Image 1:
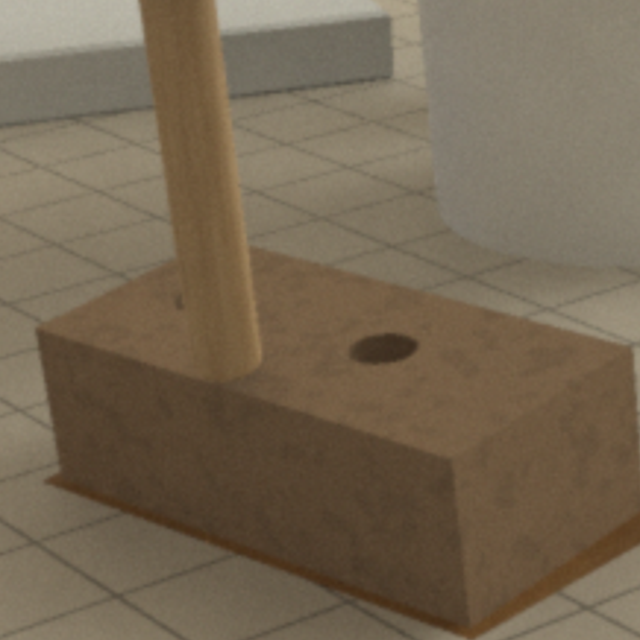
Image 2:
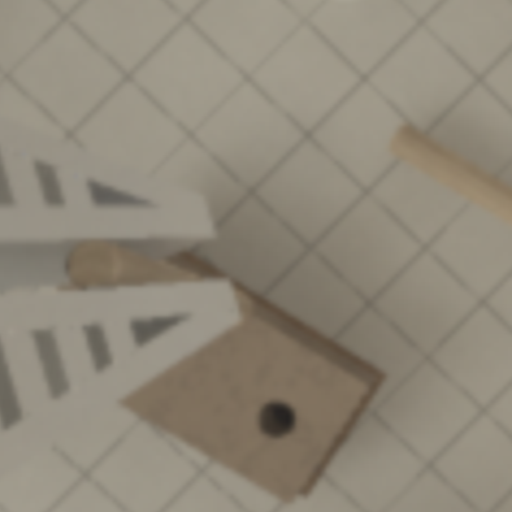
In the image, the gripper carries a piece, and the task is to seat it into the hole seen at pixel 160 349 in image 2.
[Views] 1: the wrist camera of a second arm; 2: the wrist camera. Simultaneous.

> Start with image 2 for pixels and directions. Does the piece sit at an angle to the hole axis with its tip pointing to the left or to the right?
right
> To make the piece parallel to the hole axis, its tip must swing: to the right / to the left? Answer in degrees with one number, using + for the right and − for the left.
-2
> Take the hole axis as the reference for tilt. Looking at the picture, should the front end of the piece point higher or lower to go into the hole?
higher
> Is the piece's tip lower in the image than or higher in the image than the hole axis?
higher
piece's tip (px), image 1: (227,366)
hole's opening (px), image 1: (382,348)
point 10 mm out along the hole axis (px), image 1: (367,218)
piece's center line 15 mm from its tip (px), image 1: (201,175)
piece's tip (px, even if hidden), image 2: (234,308)
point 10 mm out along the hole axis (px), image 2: (139,355)
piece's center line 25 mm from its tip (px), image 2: (181,292)
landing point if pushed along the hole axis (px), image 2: (237,308)
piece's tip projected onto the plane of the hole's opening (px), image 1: (230,386)
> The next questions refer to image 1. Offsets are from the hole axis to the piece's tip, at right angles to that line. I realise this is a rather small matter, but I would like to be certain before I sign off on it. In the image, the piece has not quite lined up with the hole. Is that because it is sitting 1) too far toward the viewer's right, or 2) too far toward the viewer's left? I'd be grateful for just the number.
2
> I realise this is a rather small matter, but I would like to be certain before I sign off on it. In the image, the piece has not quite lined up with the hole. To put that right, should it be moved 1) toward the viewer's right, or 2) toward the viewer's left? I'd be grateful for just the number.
1
